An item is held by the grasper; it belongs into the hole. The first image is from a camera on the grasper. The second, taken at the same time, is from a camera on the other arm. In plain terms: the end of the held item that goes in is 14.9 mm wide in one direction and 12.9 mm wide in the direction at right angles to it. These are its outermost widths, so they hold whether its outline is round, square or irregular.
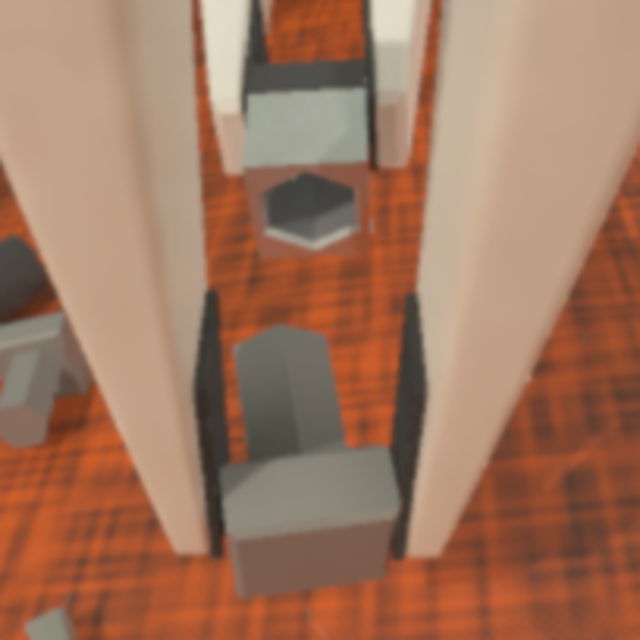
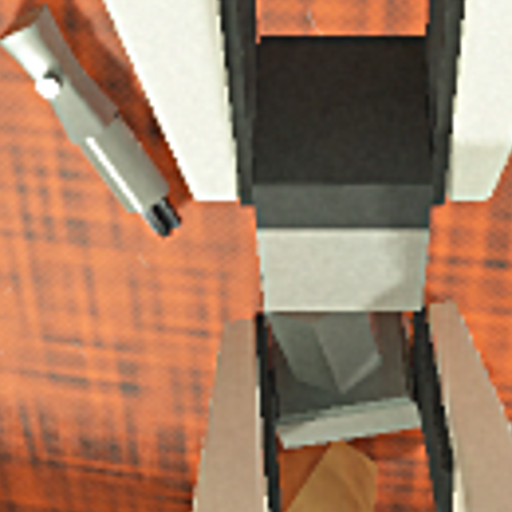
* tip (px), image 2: (308, 276)
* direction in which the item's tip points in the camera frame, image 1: [-0.15, -0.89, 0.42]
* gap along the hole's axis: 20 mm
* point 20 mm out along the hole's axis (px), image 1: (308, 318)
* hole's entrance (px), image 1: (310, 212)
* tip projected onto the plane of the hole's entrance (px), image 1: (284, 247)
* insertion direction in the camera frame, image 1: [0.01, -0.90, 0.44]
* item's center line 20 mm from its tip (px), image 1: (300, 479)
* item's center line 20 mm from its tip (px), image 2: (334, 344)
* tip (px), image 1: (279, 355)
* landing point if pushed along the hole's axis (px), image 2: (303, 185)
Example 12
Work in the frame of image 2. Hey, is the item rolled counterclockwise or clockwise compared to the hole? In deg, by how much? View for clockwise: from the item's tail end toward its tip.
5.3° clockwise
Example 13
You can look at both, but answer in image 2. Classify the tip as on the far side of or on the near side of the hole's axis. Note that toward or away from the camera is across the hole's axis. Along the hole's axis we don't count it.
far side
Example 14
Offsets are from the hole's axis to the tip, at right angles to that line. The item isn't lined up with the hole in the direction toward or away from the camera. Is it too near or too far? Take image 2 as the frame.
Too far
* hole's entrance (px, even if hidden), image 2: (343, 238)
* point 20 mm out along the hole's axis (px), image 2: (343, 323)
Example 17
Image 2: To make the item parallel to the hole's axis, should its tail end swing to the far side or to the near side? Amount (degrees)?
1.0° to the near side
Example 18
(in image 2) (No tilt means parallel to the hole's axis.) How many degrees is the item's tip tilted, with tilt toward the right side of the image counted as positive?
-9.5°
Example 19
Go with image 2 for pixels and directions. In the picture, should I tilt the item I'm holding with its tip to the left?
No
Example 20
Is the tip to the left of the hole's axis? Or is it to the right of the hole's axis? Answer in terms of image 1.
left
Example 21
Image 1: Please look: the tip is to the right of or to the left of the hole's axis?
left
